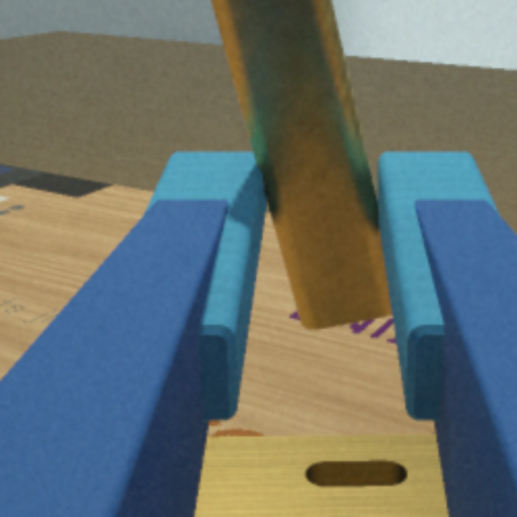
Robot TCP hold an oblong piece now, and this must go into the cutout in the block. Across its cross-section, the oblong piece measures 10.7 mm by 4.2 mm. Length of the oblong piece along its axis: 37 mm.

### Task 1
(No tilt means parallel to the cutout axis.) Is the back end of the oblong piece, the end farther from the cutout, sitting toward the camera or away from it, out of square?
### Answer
Toward the camera

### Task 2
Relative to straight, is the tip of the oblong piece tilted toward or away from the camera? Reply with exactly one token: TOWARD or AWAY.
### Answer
AWAY

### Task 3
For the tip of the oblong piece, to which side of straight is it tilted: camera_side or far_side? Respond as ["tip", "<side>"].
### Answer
["tip", "far_side"]

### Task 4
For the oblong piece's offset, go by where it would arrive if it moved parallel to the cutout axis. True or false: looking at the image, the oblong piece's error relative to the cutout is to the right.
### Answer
False

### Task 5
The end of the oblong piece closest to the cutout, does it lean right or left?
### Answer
It leans right.

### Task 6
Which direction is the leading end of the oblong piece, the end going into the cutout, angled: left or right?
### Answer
right
